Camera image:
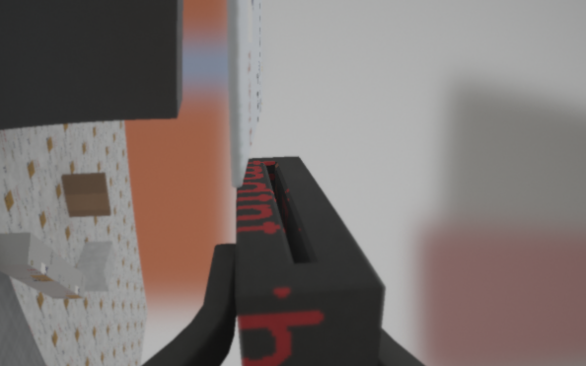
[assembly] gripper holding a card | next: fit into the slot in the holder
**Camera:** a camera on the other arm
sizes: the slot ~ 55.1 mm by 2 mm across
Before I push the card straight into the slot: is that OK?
Not yet. Swing the card's rear end 3° to the far side, pivoting on its tip. Roll it 5° counterclockwise, as seen from its rear end. Move the card 4.2 mm right and 6.0 mm to the far side. Then guide it straight in.
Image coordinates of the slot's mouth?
(281, 194)
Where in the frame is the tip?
(252, 131)
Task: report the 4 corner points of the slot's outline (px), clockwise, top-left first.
(265, 162), (274, 162), (311, 259), (294, 260)
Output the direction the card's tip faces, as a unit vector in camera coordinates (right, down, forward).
[0.00, 0.86, 0.51]
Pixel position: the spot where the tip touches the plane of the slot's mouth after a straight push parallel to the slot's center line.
(255, 205)
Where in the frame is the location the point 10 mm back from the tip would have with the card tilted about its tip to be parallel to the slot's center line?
(250, 65)
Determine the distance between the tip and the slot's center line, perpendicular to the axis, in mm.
7.3 mm
